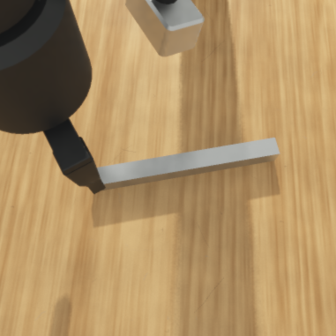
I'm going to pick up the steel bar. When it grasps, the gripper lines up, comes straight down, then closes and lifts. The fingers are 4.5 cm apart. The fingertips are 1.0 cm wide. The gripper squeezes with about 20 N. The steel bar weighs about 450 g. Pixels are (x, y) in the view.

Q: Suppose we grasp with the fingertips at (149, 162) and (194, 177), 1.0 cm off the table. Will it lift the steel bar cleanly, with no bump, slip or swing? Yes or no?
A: No
